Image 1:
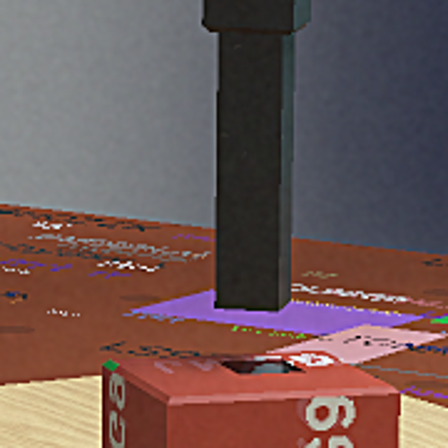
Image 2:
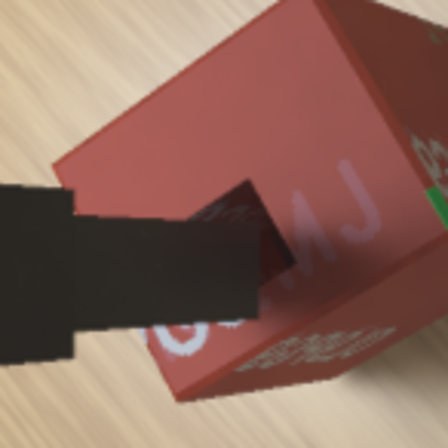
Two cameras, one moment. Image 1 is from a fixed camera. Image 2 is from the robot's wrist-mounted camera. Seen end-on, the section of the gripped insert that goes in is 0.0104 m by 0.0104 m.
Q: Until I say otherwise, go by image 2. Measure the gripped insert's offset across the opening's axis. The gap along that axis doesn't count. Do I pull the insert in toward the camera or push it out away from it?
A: Push it out away from the camera, 2.1 mm.

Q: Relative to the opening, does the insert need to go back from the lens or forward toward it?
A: Back from the lens, 2.1 mm.

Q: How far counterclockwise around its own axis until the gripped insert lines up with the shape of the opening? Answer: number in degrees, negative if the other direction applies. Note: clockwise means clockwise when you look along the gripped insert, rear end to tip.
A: +30.9

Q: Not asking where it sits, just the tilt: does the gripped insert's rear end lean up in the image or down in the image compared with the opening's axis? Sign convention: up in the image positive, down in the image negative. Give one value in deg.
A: 0.0

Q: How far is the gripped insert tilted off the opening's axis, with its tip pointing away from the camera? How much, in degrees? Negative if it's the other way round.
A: 0.0
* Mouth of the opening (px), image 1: (261, 366)
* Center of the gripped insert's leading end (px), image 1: (252, 305)
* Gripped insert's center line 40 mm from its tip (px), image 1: (256, 53)
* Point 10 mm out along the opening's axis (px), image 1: (262, 305)
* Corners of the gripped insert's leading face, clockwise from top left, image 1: (214, 308), (227, 298), (290, 301), (278, 312)
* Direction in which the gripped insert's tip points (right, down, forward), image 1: [-0.03, 0.96, 0.29]
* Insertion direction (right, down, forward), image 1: [-0.03, 0.96, 0.29]
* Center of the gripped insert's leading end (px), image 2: (214, 271)
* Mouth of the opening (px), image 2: (232, 246)
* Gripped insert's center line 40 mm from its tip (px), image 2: (29, 273)
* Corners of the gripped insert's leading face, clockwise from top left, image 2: (171, 224), (260, 223), (259, 319), (171, 318)
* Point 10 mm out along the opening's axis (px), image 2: (195, 245)
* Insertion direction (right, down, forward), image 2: [0.57, -0.02, 0.82]
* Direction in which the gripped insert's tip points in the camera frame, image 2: [0.57, -0.02, 0.82]
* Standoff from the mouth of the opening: 9.4 mm
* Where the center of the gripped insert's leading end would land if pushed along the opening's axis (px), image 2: (249, 270)
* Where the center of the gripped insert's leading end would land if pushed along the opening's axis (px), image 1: (251, 363)
